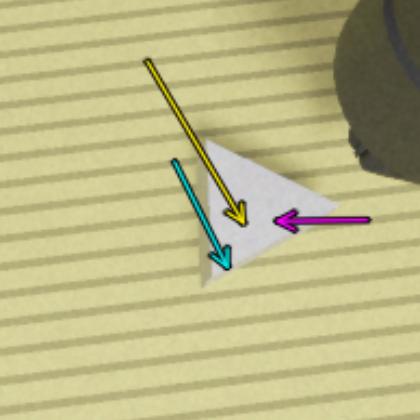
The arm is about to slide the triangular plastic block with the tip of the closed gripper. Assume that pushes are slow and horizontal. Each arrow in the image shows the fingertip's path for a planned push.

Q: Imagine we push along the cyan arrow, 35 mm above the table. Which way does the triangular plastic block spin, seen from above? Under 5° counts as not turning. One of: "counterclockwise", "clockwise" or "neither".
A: counterclockwise
